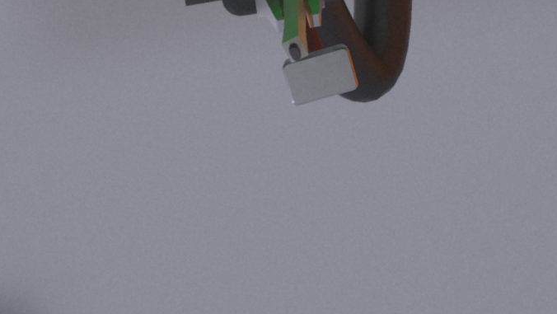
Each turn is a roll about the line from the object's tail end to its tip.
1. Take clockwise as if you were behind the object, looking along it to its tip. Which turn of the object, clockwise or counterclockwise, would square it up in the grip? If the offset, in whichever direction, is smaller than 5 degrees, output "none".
counterclockwise

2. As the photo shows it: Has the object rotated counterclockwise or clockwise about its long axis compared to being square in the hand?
counterclockwise

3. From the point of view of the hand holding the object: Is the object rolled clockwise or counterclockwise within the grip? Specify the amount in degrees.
19 degrees clockwise
